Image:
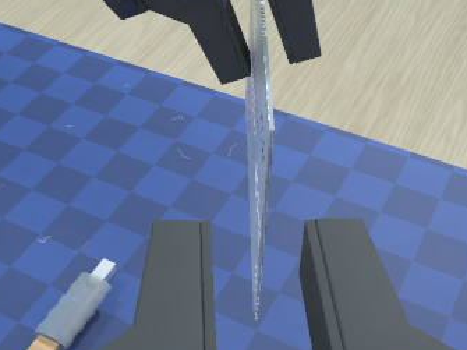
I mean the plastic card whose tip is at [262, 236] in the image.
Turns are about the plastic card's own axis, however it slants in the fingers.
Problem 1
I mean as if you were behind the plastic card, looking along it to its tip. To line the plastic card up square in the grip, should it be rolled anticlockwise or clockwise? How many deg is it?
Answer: Clockwise, 20°
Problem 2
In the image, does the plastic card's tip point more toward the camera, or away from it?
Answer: Toward
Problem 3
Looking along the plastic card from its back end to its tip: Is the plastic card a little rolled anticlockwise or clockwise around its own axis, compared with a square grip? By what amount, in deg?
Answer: Anticlockwise, 20°
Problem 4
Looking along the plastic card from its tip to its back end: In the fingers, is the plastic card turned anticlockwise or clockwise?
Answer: Clockwise
